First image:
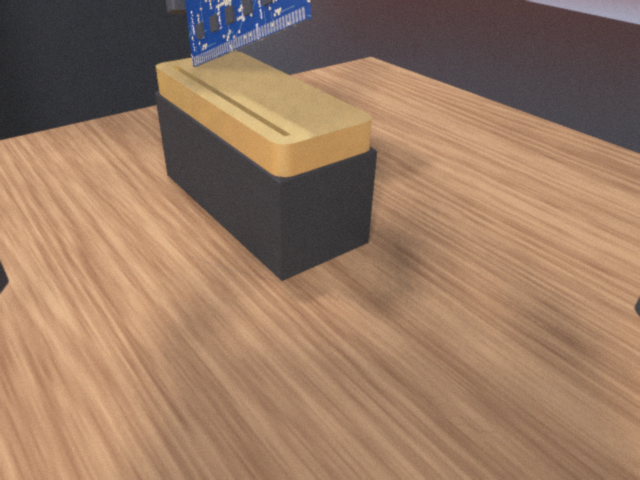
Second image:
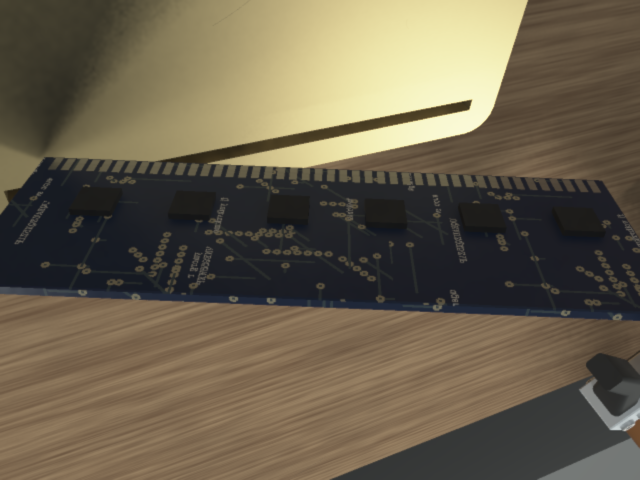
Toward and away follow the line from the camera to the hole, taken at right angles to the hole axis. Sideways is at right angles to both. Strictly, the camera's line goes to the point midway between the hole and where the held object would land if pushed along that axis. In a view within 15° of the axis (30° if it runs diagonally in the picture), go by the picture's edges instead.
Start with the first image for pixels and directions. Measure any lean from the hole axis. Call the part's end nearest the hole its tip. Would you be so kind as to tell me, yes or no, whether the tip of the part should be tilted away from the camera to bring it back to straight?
Yes

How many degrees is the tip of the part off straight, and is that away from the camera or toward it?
26°, toward the camera

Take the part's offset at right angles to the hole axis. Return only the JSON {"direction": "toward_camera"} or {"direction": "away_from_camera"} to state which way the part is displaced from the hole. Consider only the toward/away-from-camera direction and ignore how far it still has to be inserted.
{"direction": "away_from_camera"}

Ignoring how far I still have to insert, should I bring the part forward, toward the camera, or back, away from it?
I should bring it forward.

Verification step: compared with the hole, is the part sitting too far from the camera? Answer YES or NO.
YES

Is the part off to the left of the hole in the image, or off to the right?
It's off to the right.

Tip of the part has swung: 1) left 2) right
2
